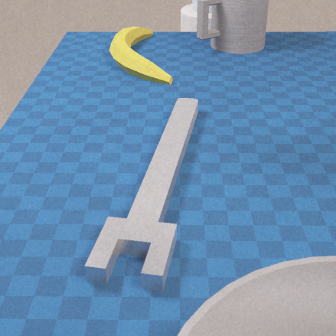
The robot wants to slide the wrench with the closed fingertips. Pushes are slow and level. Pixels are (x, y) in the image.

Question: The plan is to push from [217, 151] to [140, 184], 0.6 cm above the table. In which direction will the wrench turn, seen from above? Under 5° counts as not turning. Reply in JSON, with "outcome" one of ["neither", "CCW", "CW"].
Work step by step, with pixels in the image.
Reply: In the image, it goes mostly left.
The center of mass is at [161, 175].
The push's line passes through the center of mass.
Pushing left, through the center of mass, slides it with almost no turn.
Answer: {"outcome": "neither"}
